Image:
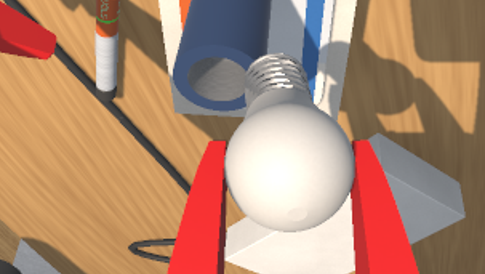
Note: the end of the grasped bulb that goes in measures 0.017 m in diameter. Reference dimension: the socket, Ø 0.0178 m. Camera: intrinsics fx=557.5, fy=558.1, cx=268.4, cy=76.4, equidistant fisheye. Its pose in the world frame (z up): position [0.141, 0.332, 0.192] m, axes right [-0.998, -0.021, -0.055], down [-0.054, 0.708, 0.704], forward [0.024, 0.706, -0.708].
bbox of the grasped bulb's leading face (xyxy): [246, 53, 303, 101]
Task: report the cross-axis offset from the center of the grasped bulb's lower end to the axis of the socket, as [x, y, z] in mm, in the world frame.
[16.2, 6.6, 0.0]
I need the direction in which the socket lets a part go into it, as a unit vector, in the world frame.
[0.00, 0.00, -1.00]
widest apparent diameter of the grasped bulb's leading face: 57 px
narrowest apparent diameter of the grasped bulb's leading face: 47 px
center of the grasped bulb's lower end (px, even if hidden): (275, 78)
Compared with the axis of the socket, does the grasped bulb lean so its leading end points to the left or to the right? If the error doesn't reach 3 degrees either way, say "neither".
left
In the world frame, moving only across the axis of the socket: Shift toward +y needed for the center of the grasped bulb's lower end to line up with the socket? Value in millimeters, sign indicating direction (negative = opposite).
7
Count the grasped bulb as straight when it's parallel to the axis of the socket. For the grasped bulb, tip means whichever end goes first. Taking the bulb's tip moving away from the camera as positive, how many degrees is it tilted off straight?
12°
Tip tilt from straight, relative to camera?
12° away from the camera.
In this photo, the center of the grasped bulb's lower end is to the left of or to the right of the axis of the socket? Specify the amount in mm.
right, 16 mm
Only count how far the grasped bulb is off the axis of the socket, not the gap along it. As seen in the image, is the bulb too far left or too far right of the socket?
Too far right
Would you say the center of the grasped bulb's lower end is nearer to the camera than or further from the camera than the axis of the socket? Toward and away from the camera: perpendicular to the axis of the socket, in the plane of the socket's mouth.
nearer
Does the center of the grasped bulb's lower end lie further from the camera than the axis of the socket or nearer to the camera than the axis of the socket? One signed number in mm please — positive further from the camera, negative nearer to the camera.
-8
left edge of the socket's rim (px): (187, 76)
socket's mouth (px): (218, 80)
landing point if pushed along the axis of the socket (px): (275, 66)
